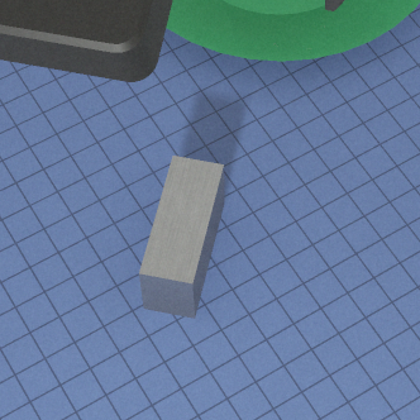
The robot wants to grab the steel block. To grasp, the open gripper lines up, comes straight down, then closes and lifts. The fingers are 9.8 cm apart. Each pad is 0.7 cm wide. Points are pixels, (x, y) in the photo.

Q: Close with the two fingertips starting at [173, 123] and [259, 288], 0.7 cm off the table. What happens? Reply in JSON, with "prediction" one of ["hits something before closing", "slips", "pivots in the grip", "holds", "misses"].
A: {"prediction": "slips"}
